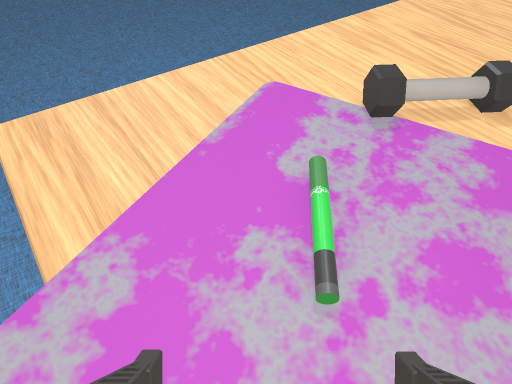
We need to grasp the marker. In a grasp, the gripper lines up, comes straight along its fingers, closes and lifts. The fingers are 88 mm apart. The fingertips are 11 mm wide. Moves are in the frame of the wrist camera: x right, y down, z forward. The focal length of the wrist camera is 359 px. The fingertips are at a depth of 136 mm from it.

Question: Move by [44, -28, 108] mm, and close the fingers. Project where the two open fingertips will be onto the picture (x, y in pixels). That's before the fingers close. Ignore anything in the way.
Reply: [269, 249] and [398, 250]

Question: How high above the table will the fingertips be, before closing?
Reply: 30 mm

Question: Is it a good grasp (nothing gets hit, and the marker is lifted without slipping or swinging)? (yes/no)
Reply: no

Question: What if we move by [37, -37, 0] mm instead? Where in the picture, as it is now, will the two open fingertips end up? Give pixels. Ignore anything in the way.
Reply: [260, 269] and [491, 271]

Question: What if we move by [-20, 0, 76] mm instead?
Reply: [163, 304] and [311, 305]

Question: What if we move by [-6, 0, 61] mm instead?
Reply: [181, 313] and [341, 314]

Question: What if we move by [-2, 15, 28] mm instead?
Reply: [174, 370] and [366, 371]

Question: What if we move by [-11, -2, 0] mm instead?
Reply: [133, 362] and [365, 363]
